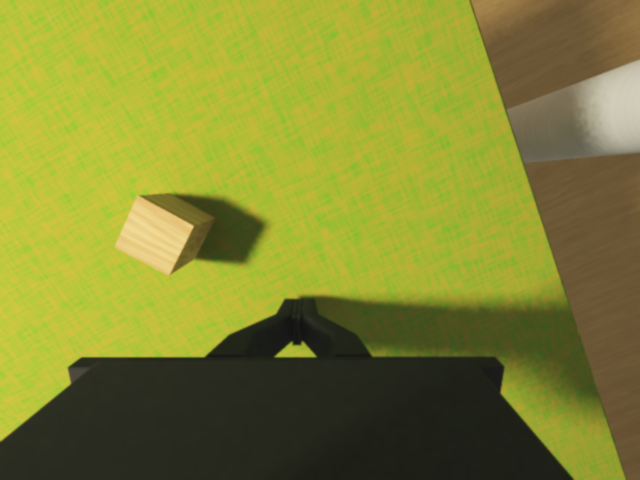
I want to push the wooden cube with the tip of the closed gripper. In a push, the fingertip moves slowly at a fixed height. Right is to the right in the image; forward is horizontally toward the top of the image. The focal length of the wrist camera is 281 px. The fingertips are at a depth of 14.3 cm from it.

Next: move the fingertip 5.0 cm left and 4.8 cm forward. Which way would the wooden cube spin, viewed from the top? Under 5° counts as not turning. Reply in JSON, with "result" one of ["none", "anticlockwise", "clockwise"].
{"result": "anticlockwise"}

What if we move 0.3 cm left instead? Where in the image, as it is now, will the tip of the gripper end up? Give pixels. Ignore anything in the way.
[293, 311]
